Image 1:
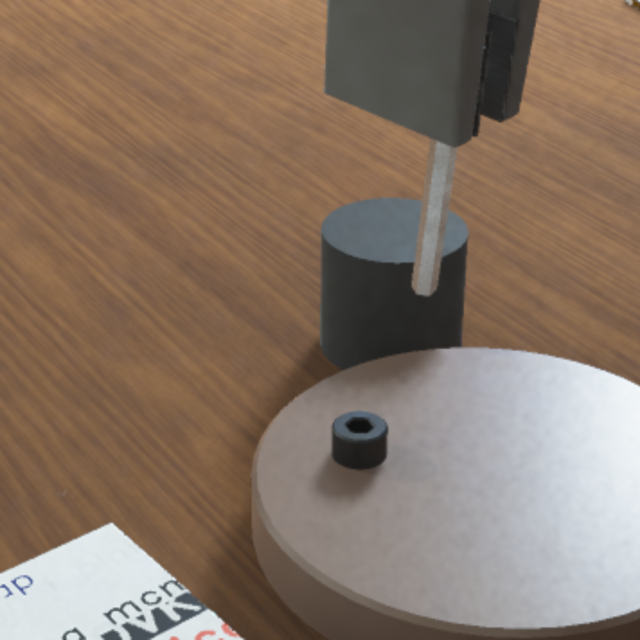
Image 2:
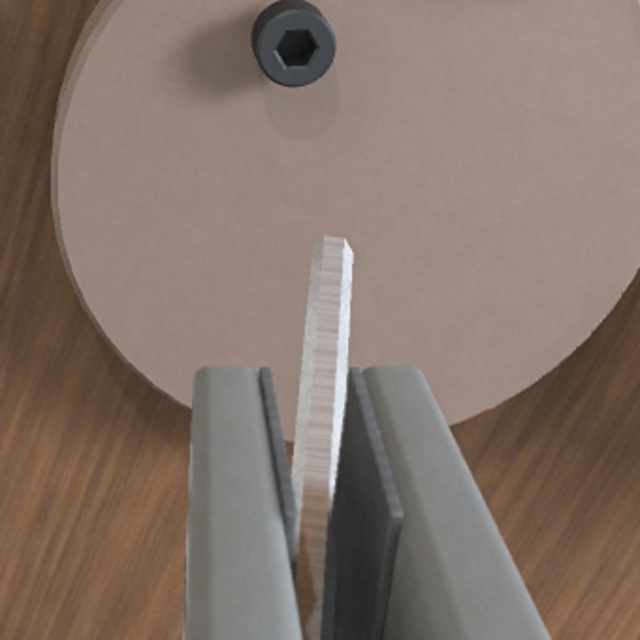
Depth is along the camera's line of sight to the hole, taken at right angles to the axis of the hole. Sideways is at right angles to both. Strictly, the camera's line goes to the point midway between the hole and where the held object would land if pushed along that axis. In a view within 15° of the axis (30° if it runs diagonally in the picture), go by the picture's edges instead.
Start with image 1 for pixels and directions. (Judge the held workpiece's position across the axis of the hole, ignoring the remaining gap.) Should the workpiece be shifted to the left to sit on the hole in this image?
Yes

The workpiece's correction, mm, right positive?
-10 mm

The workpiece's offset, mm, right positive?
10 mm

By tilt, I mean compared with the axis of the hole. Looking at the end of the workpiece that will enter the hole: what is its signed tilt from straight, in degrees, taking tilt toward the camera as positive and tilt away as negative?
-17°

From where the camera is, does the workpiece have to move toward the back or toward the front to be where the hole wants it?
back

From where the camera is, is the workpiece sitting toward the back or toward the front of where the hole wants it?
front

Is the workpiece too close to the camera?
Yes.

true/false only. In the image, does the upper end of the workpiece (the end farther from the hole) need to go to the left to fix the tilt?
true

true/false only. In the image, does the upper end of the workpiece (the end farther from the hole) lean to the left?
false
